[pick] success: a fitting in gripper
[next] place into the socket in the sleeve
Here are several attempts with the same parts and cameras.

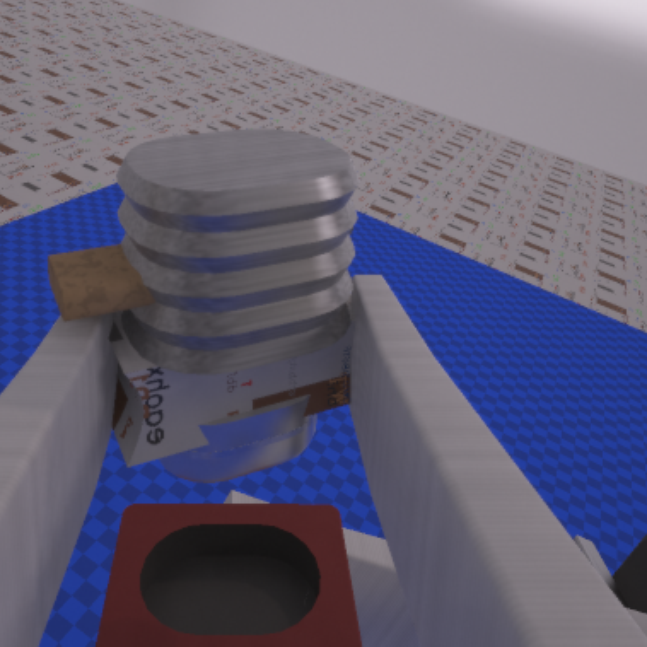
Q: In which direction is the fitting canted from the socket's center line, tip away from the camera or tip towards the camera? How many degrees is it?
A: 0°
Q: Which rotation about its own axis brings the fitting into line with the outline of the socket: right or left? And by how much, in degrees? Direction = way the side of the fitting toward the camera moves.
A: Left, 23°
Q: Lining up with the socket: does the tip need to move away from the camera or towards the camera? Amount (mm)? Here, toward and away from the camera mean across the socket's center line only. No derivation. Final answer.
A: Towards, 1.9 mm
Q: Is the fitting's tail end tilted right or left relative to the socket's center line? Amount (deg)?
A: 0°
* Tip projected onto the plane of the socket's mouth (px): [232, 564]

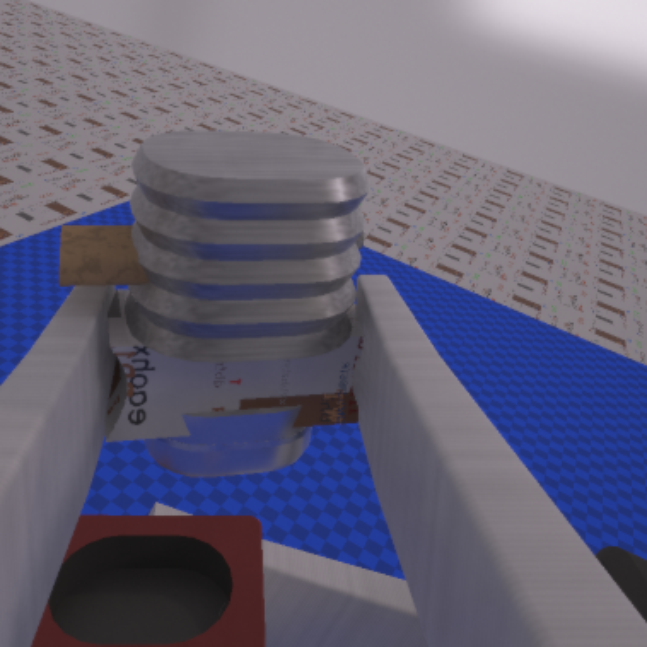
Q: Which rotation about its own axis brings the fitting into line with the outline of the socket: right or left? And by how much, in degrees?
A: Left, 12°
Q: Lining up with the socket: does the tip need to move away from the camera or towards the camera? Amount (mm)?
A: Towards, 0.2 mm
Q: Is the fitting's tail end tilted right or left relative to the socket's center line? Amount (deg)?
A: Right, 4°
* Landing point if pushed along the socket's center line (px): [224, 578]
